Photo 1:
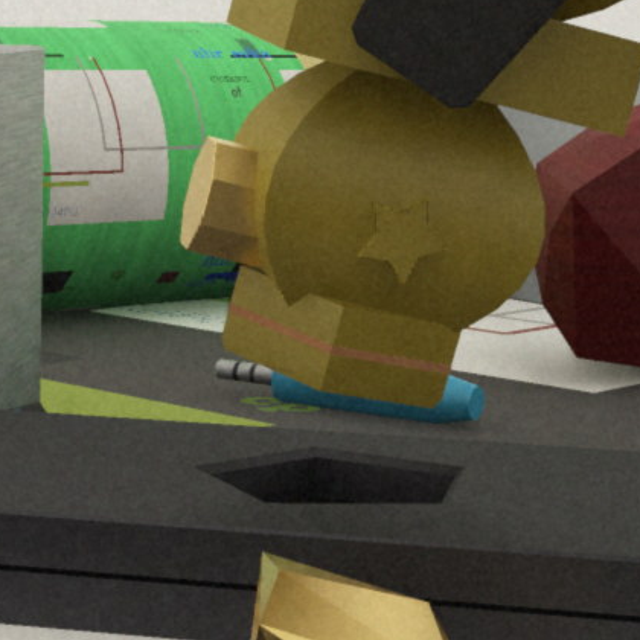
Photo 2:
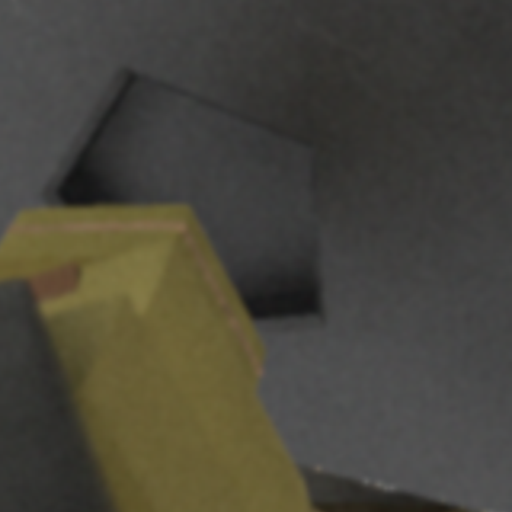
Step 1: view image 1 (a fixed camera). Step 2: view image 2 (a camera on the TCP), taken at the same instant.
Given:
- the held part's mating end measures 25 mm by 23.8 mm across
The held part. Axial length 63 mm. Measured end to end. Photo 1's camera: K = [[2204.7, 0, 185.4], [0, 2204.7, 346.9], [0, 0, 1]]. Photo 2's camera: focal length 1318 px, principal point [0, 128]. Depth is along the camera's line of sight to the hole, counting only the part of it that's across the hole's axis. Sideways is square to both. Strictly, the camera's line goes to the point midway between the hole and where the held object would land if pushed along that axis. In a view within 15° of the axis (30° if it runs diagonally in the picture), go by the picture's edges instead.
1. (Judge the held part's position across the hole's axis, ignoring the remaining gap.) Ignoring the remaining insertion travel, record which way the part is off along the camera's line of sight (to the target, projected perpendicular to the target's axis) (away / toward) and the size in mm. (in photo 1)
Toward, 2.2 mm

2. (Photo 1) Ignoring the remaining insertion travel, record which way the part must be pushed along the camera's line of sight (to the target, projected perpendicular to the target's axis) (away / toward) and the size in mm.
Away, 2.2 mm

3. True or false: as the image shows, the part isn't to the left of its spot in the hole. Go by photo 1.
False

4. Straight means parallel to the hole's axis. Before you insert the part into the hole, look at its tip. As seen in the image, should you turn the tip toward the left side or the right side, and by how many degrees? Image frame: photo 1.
The right side, 13 degrees

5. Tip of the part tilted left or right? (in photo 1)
Left

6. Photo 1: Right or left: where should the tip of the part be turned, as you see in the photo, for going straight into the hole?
right
